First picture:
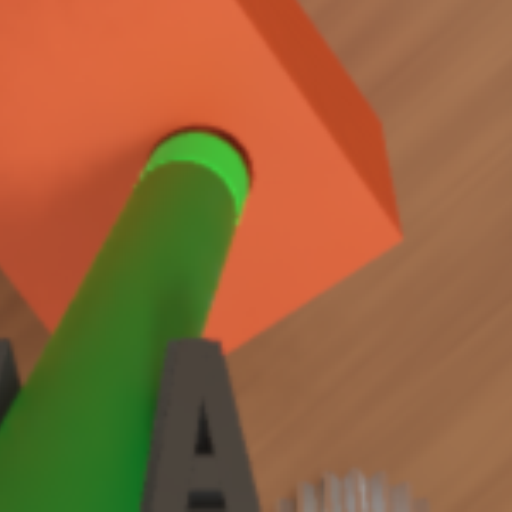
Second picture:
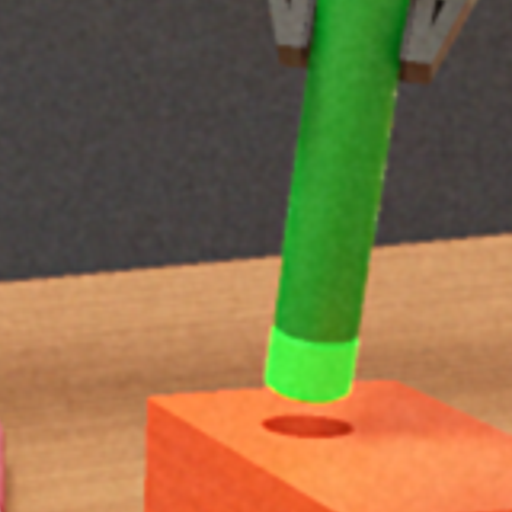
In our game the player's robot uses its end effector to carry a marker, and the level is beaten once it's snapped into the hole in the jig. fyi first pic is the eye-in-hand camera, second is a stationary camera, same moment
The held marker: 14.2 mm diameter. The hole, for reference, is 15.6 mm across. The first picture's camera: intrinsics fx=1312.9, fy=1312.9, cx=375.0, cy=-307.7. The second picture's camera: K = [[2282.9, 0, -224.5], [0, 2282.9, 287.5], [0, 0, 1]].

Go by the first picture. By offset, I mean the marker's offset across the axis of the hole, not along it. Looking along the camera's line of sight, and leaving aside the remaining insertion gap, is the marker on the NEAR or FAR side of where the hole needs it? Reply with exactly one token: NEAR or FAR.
NEAR

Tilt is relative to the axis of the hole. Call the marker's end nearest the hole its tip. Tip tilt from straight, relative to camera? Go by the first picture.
7.8° away from the camera.

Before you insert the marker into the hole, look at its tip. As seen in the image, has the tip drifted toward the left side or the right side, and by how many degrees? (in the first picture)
The right side, 6.8 degrees
